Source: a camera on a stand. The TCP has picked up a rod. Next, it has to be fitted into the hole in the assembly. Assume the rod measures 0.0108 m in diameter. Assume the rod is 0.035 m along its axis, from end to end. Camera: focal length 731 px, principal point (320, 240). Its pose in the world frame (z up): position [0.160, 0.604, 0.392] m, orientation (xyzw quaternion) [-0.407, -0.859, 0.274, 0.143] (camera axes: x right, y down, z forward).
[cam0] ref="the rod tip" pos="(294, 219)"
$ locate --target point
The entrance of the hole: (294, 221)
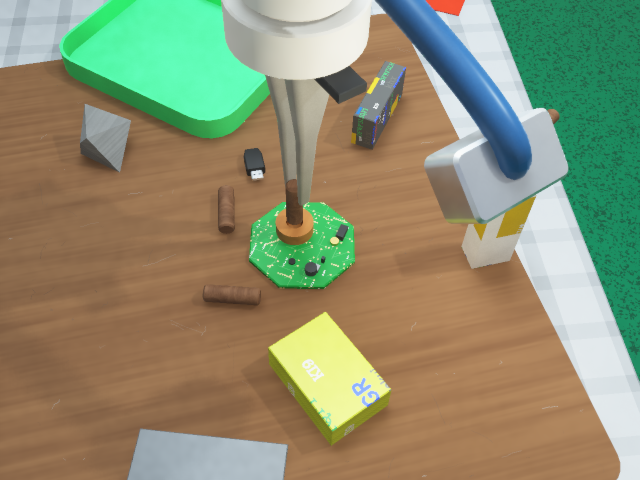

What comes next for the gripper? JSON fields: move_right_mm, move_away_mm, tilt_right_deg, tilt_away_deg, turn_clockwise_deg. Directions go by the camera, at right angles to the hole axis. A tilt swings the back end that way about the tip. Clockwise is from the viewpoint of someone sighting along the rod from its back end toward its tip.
{"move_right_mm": 0.0, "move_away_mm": 0.0, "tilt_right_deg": 0, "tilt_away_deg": 0, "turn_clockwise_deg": 0}

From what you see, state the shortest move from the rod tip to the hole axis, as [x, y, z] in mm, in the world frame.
[0.0, 0.0, 0.0]

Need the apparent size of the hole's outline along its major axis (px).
17 px

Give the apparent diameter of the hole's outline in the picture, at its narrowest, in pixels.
13 px

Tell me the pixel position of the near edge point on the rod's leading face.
(294, 224)

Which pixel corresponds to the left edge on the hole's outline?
(286, 221)

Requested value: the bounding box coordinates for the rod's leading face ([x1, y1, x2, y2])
[288, 214, 301, 224]

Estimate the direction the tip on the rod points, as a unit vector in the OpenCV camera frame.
[-0.02, 0.59, 0.81]

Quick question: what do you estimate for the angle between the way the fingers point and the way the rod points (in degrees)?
0°

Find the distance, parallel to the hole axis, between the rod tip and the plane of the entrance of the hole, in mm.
2.4 mm

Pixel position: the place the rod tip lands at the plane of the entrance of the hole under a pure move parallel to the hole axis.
(294, 221)
